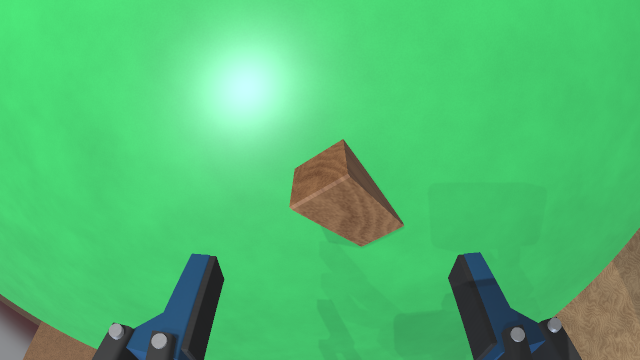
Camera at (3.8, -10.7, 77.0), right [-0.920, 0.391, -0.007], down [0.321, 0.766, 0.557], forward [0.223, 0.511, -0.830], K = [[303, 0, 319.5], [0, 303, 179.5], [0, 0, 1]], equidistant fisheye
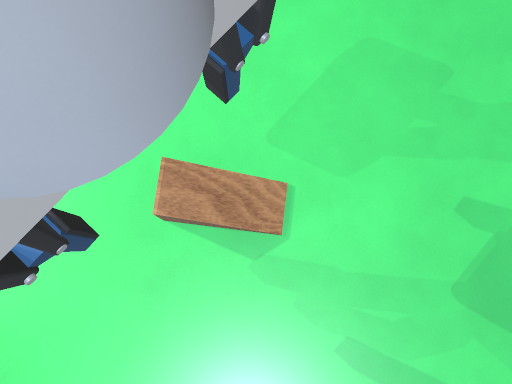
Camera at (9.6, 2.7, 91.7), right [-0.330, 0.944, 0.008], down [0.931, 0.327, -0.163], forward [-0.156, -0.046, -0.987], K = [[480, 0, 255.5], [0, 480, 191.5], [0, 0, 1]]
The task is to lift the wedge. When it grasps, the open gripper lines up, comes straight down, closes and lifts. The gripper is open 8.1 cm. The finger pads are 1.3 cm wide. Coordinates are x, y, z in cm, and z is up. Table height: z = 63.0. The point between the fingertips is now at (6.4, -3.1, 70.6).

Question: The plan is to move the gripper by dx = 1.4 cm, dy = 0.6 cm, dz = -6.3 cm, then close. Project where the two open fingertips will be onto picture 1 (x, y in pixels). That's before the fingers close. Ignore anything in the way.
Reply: (235, 189) and (389, 189)

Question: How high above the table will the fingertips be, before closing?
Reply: 1.3 cm

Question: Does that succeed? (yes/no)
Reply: yes

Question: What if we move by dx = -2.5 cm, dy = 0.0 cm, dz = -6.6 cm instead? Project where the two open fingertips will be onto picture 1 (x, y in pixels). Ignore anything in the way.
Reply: (298, 150) and (455, 152)

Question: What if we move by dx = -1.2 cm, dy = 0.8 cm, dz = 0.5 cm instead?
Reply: (258, 286) and (487, 277)

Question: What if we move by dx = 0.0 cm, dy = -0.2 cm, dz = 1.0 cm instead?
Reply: (210, 285) and (459, 284)

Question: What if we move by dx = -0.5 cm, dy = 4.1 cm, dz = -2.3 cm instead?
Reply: (291, 280) and (454, 274)

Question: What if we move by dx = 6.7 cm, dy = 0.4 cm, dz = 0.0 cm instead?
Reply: (121, 295) and (288, 315)

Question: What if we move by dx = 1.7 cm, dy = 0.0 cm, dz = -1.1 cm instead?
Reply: (193, 255) and (401, 259)

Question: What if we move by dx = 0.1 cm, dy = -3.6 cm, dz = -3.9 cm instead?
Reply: (196, 131) and (404, 130)

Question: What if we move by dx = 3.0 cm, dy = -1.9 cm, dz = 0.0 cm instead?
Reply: (131, 248) and (355, 259)
